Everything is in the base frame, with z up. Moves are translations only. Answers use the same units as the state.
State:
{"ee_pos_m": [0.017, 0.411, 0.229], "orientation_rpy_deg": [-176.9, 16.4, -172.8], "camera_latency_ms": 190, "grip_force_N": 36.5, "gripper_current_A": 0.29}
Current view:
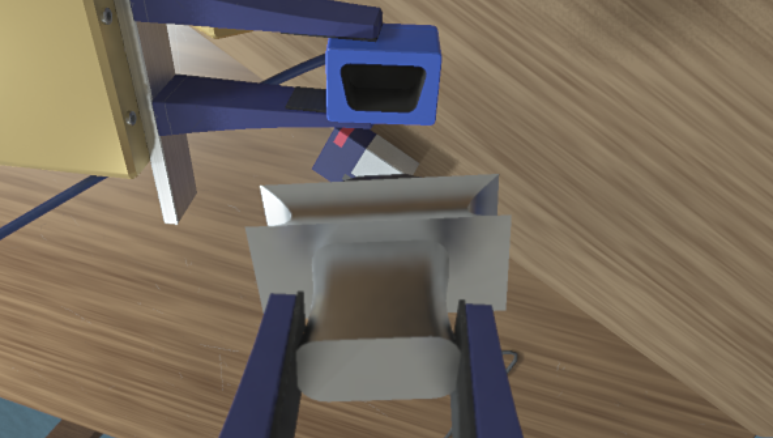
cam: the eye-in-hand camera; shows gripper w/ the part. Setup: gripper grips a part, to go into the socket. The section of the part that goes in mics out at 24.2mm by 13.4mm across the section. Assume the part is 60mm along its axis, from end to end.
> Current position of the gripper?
[0.017, 0.411, 0.229]
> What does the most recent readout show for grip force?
36.5 N
